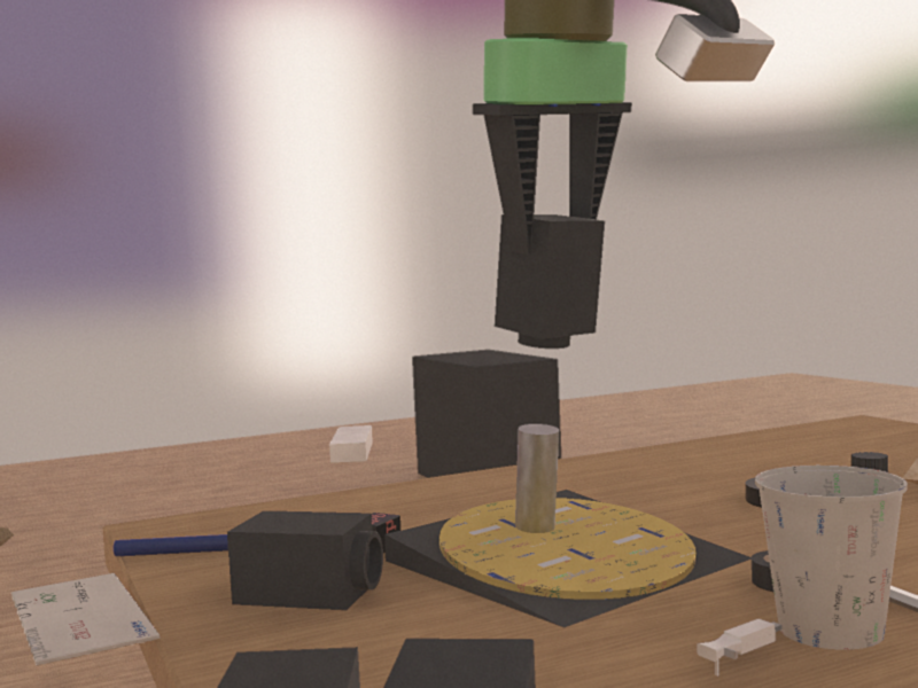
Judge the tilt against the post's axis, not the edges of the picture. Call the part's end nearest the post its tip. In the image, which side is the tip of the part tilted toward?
Left

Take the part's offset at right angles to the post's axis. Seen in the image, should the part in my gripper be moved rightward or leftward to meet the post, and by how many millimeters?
Leftward, 1.0 mm
